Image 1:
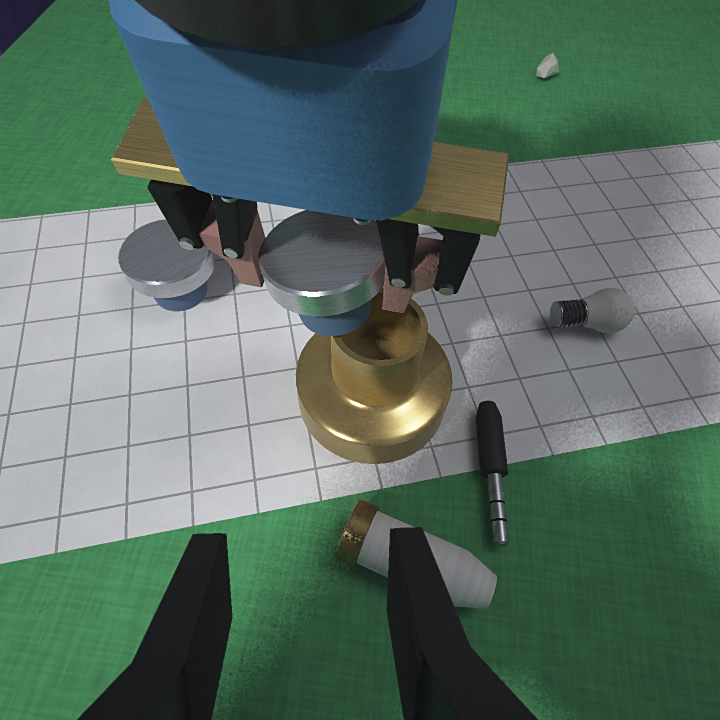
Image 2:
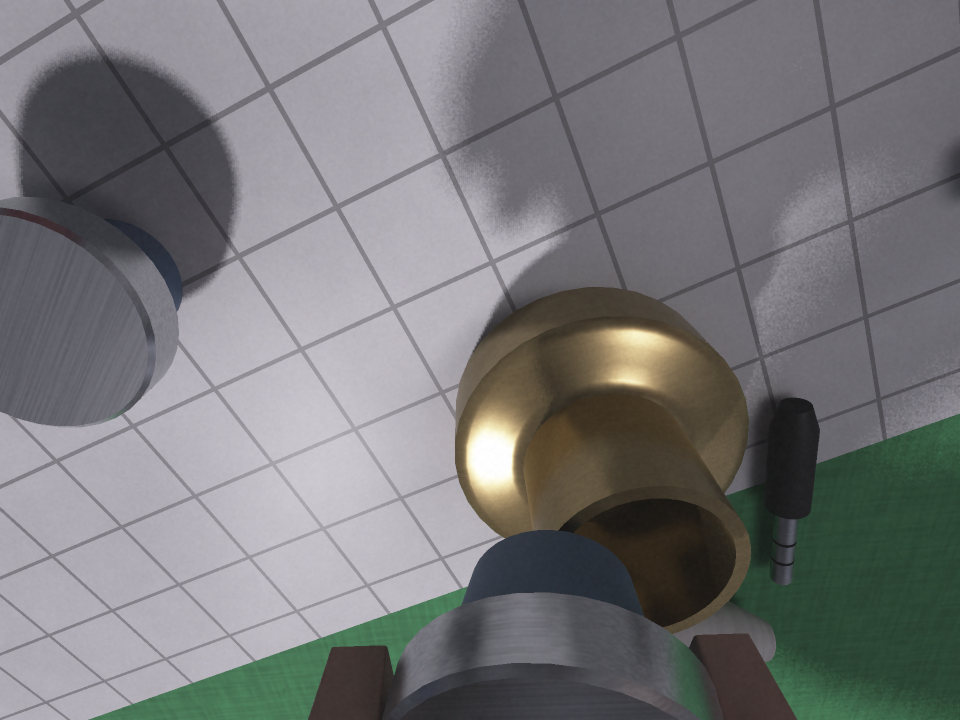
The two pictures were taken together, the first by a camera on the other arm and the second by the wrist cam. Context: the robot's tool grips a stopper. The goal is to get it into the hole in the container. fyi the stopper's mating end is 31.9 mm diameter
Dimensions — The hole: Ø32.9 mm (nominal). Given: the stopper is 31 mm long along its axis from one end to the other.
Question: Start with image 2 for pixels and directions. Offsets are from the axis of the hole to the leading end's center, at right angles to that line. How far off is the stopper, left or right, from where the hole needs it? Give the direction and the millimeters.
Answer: 17.0 mm left

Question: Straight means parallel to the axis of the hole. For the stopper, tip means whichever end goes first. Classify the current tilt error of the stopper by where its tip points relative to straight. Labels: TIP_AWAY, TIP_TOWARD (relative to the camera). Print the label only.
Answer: TIP_AWAY

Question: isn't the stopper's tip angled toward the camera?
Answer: no

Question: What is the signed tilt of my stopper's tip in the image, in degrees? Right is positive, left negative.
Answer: 8°

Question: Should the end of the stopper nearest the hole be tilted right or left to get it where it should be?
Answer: left

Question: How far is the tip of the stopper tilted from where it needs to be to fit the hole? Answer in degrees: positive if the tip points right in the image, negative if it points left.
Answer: +8°

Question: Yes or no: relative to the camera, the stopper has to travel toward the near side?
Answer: No
